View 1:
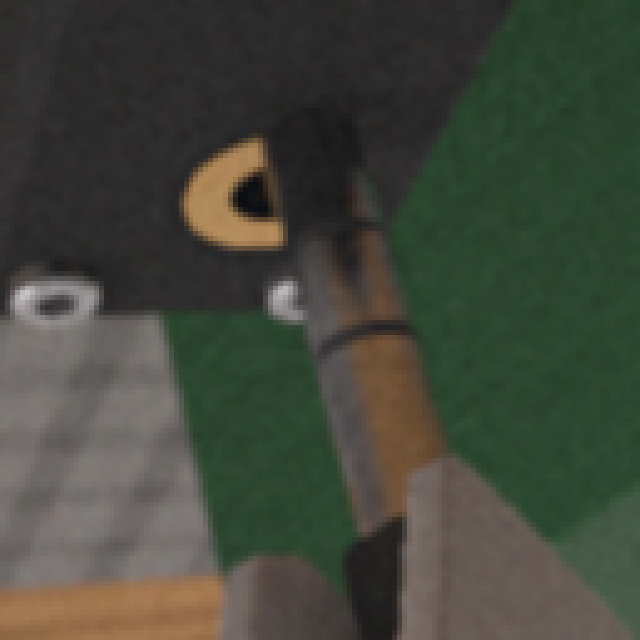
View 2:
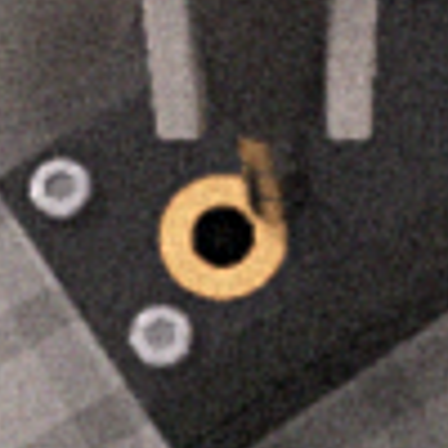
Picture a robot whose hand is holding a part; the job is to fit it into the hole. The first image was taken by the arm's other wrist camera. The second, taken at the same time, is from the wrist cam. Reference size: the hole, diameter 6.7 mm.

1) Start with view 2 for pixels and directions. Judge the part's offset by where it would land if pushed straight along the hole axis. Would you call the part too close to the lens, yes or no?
No
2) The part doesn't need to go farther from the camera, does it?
No, it doesn't.
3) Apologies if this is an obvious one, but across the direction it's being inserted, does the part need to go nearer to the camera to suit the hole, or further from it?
nearer
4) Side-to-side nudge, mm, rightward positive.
-6.0 mm
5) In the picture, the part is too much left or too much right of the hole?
Too much right
